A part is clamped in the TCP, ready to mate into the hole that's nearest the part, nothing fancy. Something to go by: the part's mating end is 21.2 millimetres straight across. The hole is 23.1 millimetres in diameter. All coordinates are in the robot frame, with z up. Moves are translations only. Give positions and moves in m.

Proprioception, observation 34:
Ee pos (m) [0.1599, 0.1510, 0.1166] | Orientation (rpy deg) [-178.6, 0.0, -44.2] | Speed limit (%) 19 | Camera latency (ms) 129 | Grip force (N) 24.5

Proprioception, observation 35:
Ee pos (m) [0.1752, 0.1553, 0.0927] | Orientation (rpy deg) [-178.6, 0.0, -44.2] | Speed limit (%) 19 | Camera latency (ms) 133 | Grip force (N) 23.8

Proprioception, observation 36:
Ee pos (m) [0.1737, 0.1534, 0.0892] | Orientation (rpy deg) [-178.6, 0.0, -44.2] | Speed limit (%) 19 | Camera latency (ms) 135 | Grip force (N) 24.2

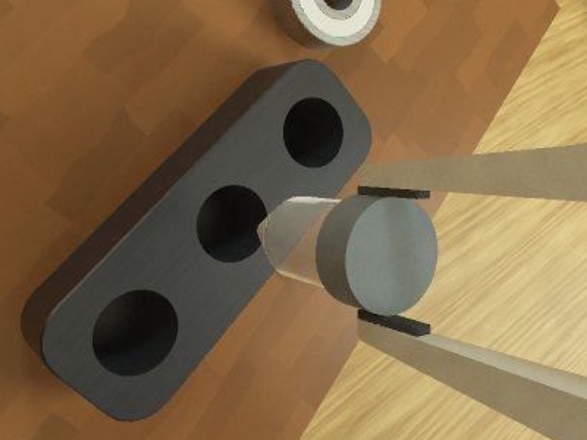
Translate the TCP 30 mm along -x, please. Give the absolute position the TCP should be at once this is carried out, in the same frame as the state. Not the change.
[0.1437, 0.1534, 0.0892]

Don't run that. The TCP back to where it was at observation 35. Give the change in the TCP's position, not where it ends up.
[0.0015, 0.0019, 0.0035]
